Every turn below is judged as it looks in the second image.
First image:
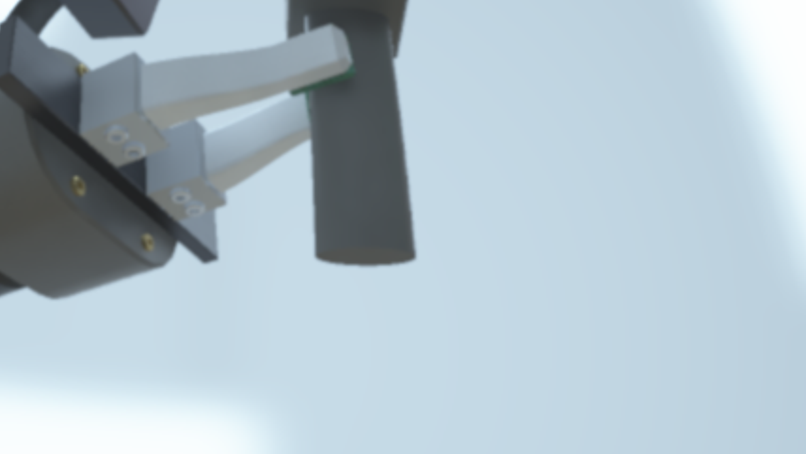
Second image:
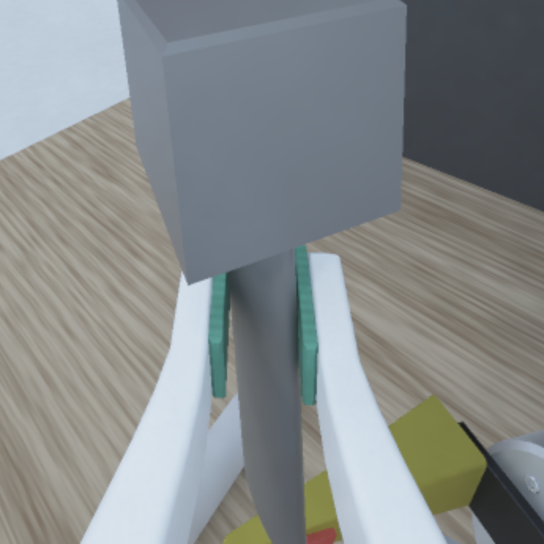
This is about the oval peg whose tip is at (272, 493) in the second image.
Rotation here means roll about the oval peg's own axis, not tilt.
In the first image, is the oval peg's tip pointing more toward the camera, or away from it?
Toward
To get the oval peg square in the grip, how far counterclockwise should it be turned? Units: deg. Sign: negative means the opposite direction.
-25
